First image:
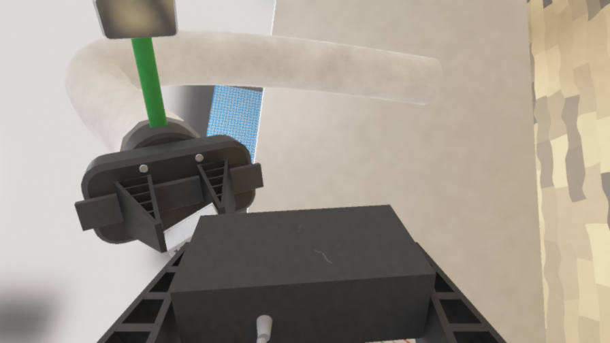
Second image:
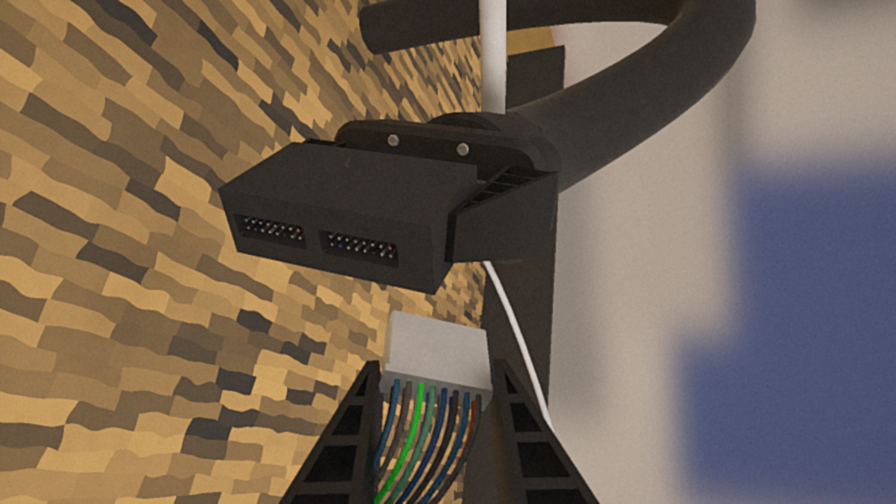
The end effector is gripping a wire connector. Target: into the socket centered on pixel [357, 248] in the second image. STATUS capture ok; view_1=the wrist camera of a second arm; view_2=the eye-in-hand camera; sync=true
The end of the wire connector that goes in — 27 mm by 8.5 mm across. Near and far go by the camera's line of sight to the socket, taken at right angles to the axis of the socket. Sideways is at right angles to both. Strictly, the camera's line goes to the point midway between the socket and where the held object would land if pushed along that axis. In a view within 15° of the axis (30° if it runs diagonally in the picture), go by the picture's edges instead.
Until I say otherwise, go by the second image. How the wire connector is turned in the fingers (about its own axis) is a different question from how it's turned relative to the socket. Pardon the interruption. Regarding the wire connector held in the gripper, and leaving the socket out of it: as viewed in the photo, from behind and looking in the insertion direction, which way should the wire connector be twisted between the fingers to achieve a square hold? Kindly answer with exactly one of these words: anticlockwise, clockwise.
anticlockwise

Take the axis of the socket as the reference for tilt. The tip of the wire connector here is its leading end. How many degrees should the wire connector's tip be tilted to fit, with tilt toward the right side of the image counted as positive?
21°

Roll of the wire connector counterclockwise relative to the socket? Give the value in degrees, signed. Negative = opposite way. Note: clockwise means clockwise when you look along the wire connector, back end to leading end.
-21

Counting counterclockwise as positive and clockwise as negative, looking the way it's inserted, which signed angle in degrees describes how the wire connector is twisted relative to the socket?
-21°

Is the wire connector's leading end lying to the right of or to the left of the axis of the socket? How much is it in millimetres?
Right, 32.6 mm

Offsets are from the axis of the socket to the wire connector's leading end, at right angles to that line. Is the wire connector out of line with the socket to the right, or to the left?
right
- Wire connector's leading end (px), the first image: (198, 240)
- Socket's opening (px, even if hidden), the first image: (267, 239)
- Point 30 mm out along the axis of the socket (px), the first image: (268, 205)
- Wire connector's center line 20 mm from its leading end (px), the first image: (192, 224)
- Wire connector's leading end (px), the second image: (435, 329)
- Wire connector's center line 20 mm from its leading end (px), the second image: (436, 390)
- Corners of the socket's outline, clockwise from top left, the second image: (317, 229), (396, 244), (399, 269), (322, 253)
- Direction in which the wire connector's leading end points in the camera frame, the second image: [-0.02, -0.63, 0.77]
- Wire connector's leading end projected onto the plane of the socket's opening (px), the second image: (455, 293)
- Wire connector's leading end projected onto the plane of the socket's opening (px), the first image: (190, 263)

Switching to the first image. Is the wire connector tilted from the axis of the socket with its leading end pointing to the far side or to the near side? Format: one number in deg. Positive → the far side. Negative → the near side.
-11
